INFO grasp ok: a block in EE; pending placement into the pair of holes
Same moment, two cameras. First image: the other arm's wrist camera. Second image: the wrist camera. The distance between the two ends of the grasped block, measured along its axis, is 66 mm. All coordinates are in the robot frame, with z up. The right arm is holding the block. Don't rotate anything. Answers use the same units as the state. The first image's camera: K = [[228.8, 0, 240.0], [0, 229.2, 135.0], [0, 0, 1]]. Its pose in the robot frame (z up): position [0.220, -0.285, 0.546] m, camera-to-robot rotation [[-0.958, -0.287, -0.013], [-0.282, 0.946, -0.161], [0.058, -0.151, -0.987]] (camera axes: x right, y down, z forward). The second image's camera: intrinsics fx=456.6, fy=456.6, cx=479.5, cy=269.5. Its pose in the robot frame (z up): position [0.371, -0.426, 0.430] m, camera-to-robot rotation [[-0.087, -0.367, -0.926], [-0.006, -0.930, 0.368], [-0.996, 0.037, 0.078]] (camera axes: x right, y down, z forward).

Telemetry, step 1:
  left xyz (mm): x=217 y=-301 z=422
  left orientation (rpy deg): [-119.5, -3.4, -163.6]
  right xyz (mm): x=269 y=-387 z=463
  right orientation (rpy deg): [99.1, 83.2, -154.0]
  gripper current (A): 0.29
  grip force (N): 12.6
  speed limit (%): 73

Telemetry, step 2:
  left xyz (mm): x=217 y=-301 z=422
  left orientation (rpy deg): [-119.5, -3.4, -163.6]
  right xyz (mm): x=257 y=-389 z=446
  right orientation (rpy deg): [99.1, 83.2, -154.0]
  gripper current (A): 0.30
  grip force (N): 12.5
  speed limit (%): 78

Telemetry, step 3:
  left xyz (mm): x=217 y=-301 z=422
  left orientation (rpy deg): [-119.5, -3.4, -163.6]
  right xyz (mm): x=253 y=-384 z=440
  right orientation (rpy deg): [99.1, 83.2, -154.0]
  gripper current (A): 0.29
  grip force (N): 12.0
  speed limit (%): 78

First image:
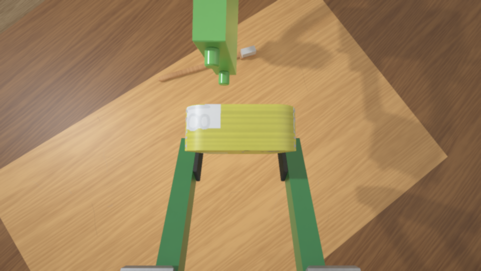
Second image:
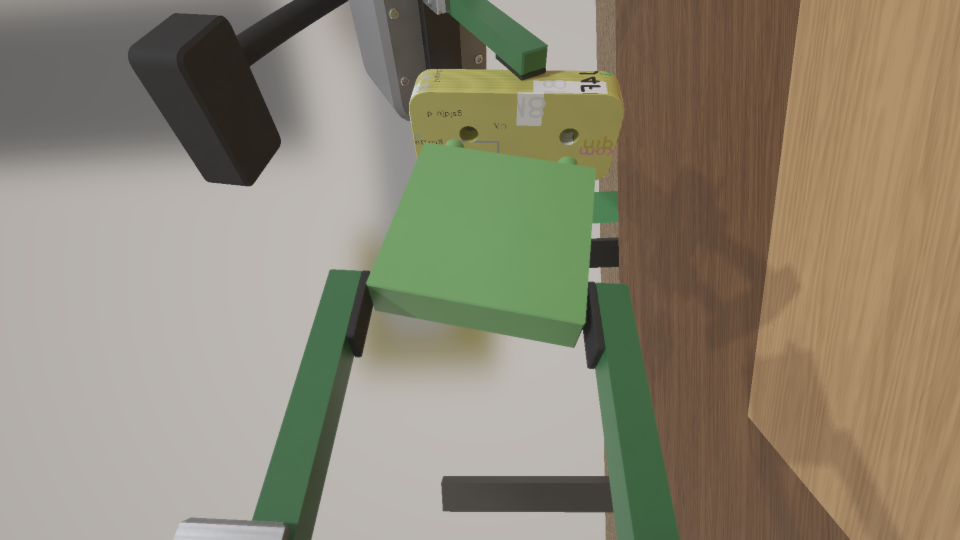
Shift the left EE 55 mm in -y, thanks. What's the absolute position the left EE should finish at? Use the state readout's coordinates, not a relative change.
x=217 y=-356 z=422

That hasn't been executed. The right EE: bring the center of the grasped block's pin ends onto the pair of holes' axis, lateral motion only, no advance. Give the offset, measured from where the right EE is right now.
x=-9 y=-3 z=-2
